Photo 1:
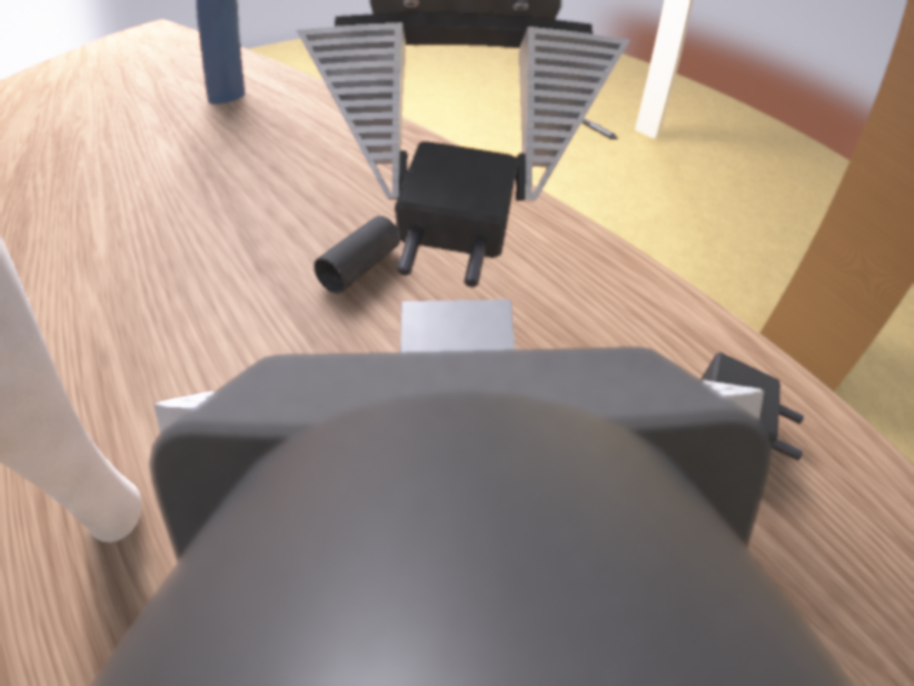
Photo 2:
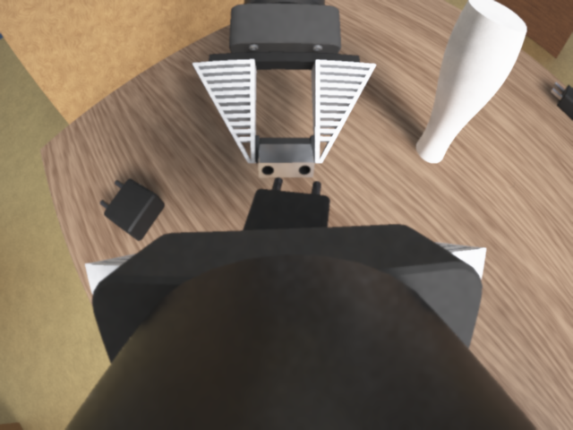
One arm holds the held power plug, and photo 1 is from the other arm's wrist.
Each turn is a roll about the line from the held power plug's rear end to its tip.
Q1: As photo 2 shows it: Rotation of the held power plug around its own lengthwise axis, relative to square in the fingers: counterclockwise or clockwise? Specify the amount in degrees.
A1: 0.1° counterclockwise
